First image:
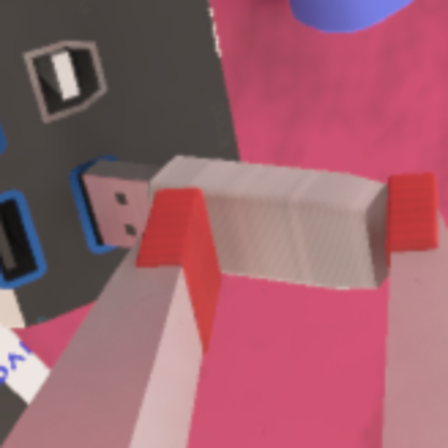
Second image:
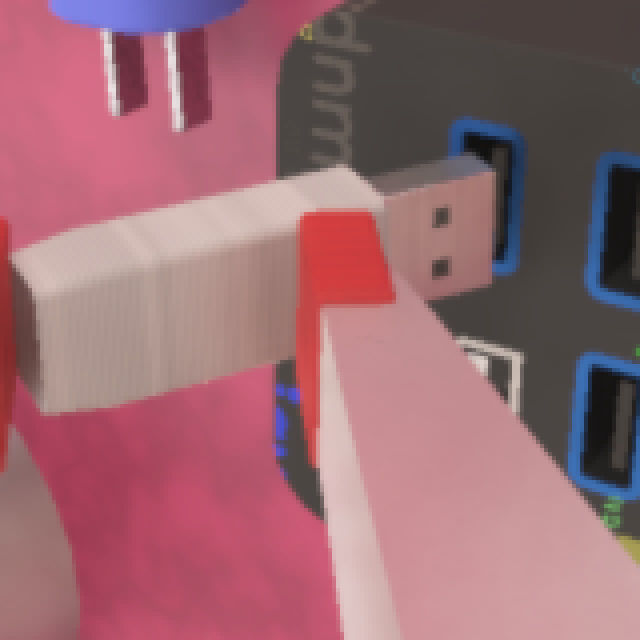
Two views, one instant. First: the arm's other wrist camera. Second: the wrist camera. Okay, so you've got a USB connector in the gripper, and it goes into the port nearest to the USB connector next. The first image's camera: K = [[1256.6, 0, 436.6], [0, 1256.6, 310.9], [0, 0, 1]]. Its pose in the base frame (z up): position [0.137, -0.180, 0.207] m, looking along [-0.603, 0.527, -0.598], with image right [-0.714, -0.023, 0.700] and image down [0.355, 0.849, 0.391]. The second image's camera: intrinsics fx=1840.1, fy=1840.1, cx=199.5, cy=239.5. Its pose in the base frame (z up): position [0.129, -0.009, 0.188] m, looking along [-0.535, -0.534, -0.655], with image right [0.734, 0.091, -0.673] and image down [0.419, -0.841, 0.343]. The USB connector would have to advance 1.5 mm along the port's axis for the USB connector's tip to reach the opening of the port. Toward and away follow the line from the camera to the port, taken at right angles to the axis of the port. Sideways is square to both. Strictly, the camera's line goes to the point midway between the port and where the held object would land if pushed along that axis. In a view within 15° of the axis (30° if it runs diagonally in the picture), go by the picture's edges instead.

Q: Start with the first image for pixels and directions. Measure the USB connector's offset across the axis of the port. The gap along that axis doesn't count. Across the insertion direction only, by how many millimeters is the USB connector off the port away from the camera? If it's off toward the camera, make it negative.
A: -1.6 mm
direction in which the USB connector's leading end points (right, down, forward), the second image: [0.92, -0.22, 0.33]
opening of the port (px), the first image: (103, 205)
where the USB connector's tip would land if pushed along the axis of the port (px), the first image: (97, 198)
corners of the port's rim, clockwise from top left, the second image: (462, 128), (515, 140), (506, 264), (455, 251)
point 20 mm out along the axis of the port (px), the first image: (159, 265)
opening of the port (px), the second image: (484, 197)
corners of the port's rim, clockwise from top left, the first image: (75, 174), (109, 161), (129, 234), (97, 247)
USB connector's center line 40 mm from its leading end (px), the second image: (78, 321)
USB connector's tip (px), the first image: (101, 202)
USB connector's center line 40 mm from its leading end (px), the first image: (349, 232)
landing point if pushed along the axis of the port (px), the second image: (489, 212)

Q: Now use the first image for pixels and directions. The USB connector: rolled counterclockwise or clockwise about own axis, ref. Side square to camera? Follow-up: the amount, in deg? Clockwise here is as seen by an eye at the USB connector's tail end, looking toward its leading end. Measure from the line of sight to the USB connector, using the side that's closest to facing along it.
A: counterclockwise, 35°
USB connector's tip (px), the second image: (482, 218)

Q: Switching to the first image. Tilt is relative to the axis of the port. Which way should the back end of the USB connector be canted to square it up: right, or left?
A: It should be canted left.

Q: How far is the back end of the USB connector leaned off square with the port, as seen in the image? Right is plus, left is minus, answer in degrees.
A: 32°

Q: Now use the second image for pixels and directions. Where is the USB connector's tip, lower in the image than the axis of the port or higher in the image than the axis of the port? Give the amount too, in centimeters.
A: lower, 0.14 cm

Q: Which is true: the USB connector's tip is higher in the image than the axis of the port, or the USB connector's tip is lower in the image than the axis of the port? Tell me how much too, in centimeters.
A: lower, 0.14 cm
